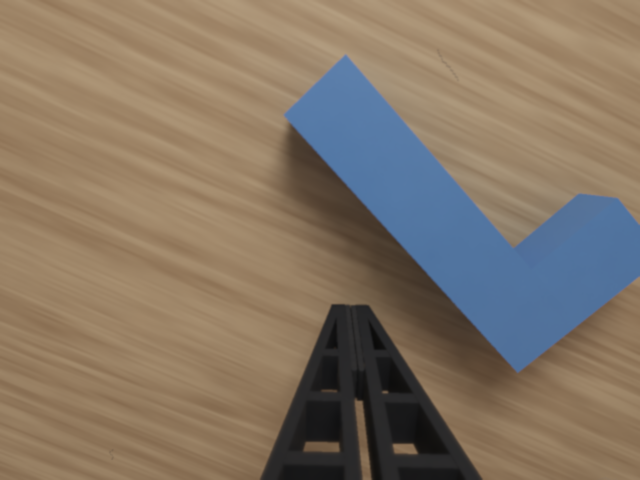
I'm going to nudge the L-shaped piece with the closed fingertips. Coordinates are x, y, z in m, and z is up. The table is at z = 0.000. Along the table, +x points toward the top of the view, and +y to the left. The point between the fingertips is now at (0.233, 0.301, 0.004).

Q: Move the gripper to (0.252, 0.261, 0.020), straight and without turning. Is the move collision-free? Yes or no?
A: No

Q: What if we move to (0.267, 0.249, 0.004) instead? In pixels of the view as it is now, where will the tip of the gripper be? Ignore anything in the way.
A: (517, 215)
